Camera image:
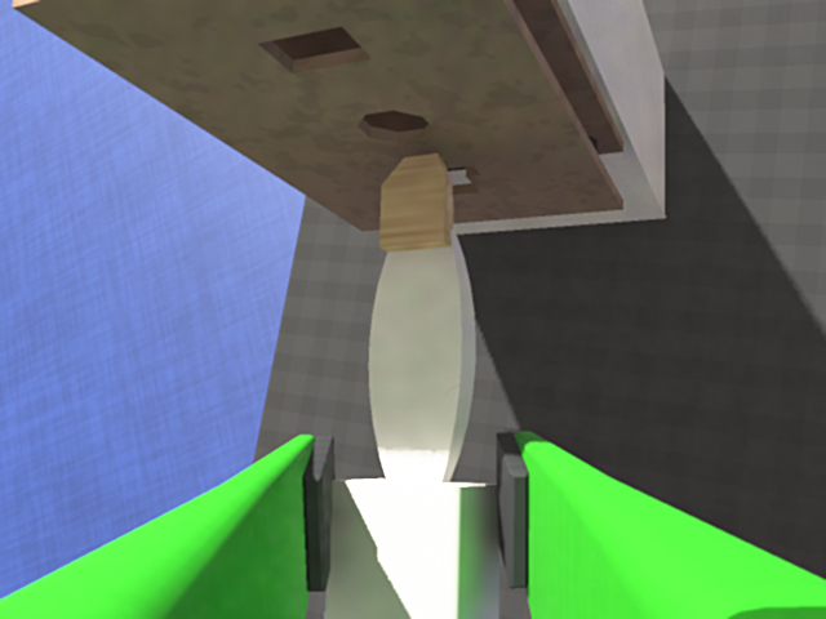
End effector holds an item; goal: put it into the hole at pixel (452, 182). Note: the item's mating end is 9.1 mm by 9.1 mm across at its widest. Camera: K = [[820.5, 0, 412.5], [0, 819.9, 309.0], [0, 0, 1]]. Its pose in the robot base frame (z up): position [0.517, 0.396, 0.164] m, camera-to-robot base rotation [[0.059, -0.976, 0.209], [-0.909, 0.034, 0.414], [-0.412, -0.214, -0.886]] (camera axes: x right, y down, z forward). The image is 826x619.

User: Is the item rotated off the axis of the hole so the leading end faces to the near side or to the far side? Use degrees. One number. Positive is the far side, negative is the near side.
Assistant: -2
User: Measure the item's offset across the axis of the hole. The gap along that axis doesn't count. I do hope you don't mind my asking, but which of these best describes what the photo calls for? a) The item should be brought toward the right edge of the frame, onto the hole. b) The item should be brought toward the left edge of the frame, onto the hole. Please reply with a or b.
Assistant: a
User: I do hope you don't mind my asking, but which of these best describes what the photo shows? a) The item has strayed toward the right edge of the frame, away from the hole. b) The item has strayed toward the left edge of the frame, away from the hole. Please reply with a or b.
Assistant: b
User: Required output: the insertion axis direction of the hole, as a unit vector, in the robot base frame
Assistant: [1.00, 0.00, 0.00]
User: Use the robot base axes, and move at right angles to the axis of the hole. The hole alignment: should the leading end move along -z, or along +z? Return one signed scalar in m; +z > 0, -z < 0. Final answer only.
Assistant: -0.0114
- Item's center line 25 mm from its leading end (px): (422, 344)
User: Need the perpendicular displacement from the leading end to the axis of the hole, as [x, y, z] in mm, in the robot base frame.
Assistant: [0.0, 1.0, -11.4]
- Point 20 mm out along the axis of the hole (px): (445, 313)
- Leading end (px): (427, 161)
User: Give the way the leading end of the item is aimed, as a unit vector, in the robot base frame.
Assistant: [1.00, 0.01, 0.04]
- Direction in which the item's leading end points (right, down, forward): [0.03, -0.98, 0.18]
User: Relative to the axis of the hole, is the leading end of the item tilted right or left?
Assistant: Left
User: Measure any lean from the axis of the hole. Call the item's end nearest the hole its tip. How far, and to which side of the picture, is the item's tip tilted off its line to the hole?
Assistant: 2° to the left
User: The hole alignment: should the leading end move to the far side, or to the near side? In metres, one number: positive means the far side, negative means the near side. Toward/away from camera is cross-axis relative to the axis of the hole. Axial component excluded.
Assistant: 0.0108
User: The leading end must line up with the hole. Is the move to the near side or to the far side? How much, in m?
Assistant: Far side, 0.0108 m
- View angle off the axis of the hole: 69°
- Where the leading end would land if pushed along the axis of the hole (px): (428, 151)
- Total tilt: 2°
